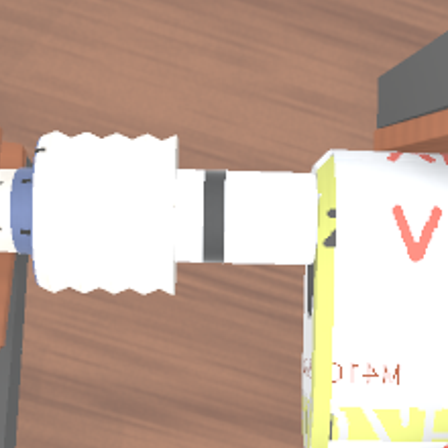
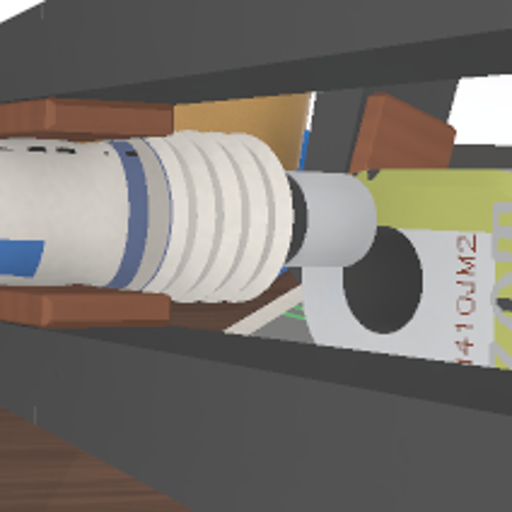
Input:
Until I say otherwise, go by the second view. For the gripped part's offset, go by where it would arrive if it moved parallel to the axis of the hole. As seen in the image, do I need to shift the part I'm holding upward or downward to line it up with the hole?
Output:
downward

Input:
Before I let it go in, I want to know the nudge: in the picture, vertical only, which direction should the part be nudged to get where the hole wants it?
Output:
Down

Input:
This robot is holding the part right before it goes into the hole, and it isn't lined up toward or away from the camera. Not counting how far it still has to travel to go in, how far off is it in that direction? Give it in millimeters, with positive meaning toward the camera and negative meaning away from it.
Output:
-4.1 mm

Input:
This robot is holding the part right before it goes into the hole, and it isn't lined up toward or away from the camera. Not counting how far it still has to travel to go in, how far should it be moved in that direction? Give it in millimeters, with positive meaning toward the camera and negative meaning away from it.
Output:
+4.1 mm
